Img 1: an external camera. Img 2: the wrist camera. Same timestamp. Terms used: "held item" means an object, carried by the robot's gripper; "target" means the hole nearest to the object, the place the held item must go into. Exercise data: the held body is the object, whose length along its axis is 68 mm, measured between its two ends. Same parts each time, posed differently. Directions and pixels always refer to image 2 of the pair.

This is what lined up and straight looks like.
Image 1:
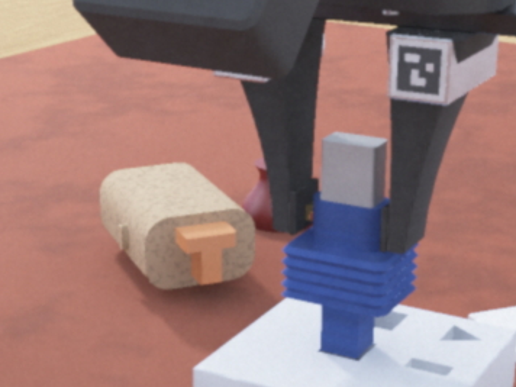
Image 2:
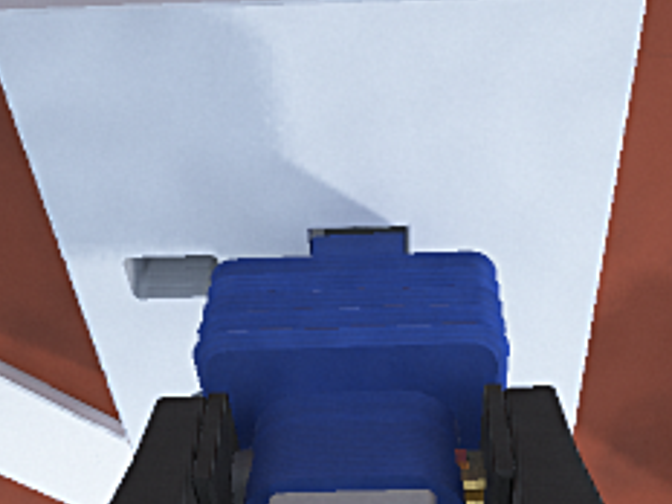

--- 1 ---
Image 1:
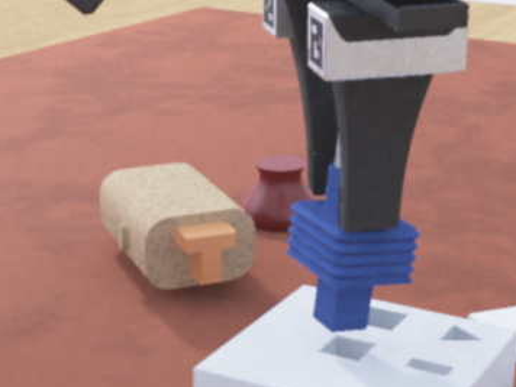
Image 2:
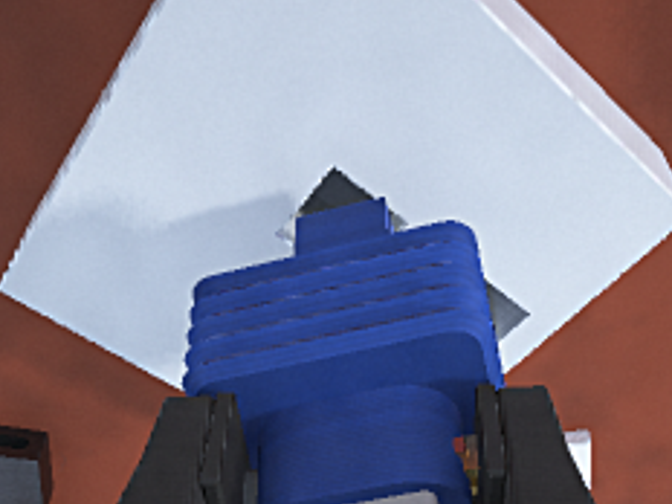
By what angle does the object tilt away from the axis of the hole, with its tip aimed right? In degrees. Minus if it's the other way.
-2
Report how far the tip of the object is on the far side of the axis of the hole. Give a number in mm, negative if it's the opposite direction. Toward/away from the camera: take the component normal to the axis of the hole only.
-2.4
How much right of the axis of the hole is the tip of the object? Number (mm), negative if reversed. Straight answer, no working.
1.6
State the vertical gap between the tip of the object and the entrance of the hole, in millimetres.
7.7 mm

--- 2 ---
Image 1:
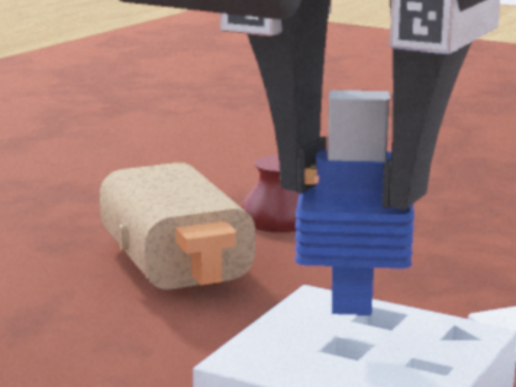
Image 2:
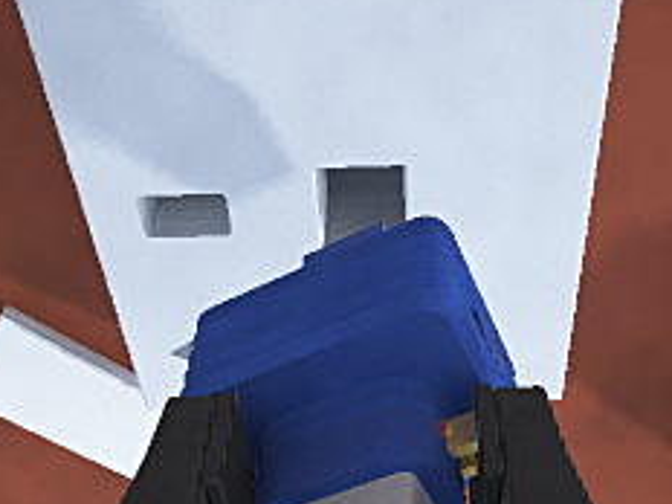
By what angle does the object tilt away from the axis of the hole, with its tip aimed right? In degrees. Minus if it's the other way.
0
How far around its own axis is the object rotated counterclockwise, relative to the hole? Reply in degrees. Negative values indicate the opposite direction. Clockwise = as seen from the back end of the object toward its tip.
23
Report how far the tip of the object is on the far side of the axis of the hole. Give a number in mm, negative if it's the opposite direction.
2.8
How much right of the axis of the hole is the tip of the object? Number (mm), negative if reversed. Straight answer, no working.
0.4
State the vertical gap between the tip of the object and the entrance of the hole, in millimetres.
12.8 mm

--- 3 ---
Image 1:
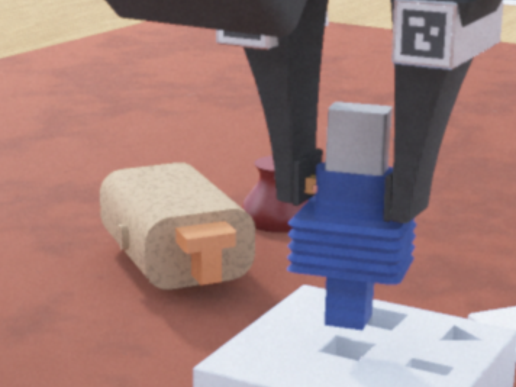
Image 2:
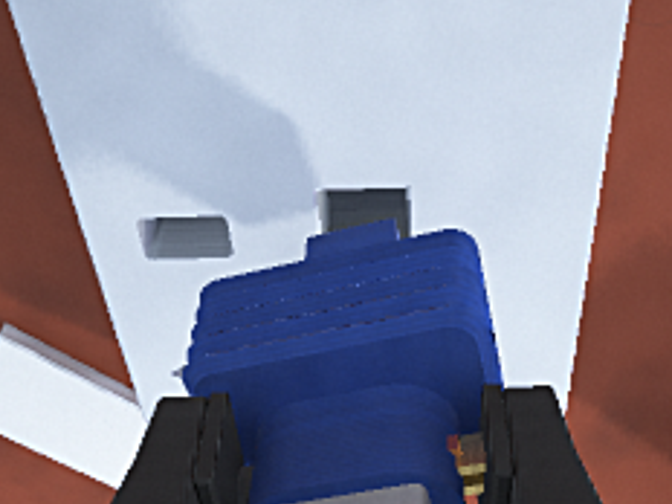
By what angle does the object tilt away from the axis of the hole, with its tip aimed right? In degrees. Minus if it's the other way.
0
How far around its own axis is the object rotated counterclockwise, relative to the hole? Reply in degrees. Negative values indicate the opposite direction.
12
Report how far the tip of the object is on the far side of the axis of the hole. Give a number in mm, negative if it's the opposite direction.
-0.2
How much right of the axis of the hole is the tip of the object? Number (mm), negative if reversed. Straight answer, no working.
-0.2
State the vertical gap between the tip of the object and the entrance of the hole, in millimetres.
9.3 mm

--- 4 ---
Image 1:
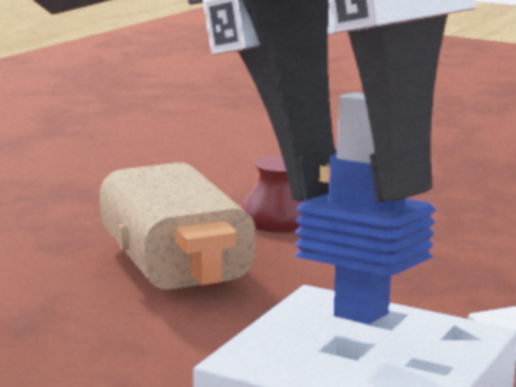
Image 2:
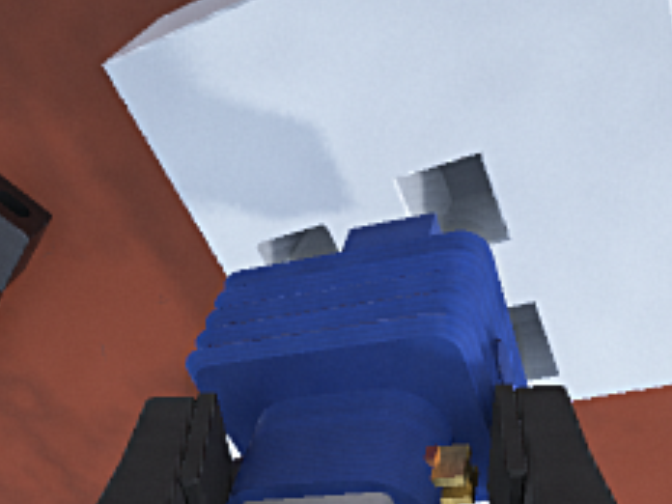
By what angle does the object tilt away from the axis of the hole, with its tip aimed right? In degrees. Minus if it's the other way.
-5
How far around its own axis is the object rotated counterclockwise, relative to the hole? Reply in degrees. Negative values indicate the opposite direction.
-6
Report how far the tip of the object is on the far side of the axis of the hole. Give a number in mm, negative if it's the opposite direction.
2.9
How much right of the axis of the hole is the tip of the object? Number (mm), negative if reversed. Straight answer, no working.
-3.3
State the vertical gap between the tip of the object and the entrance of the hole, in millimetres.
12.1 mm

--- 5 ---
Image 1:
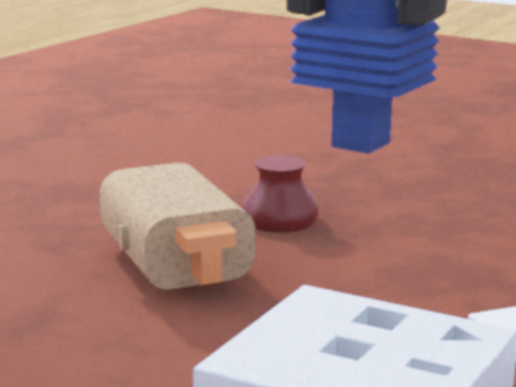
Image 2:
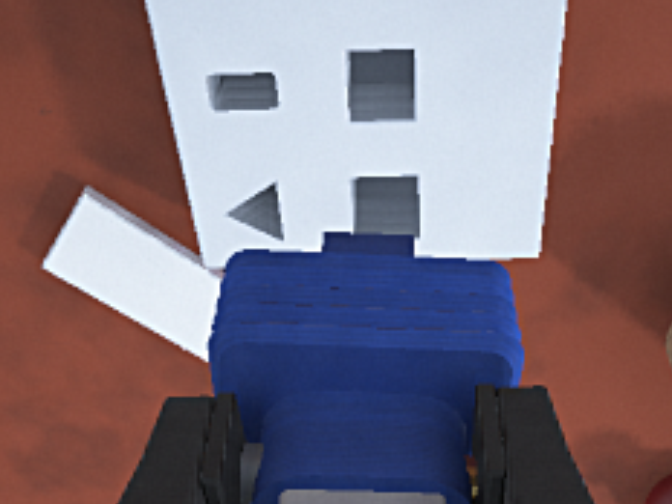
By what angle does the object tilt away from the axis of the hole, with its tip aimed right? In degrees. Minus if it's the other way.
0
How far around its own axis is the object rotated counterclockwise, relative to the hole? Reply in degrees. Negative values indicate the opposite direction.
-5
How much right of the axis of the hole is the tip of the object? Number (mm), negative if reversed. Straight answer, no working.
-2.0
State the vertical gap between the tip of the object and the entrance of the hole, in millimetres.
66.5 mm
